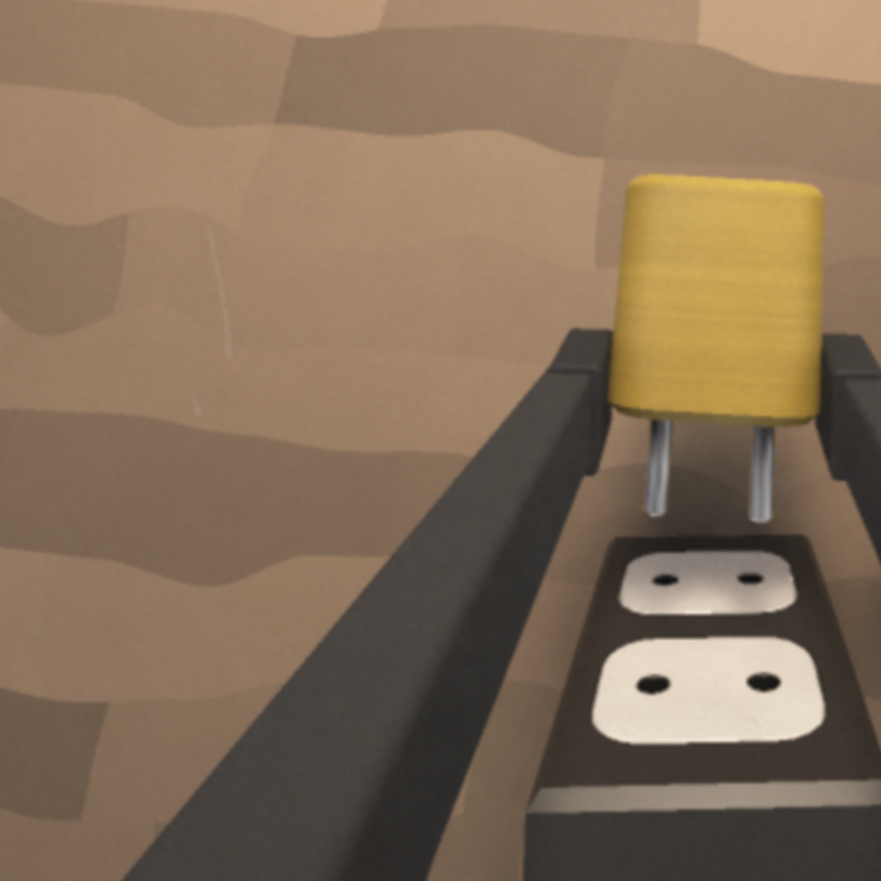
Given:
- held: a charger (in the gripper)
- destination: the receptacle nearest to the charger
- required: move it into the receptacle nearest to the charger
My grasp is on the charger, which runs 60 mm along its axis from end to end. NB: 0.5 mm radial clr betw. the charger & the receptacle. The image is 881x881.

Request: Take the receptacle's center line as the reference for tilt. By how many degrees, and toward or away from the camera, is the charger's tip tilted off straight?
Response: 3 degrees, toward the camera.
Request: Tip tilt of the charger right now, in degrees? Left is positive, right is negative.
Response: +4°
